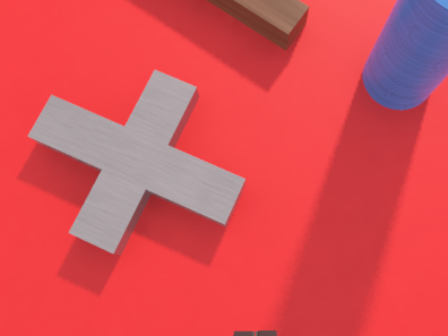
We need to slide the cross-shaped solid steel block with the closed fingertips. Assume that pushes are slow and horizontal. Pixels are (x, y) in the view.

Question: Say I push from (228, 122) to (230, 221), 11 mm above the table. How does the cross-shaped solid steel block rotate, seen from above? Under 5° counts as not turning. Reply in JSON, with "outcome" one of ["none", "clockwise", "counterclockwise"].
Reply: {"outcome": "clockwise"}
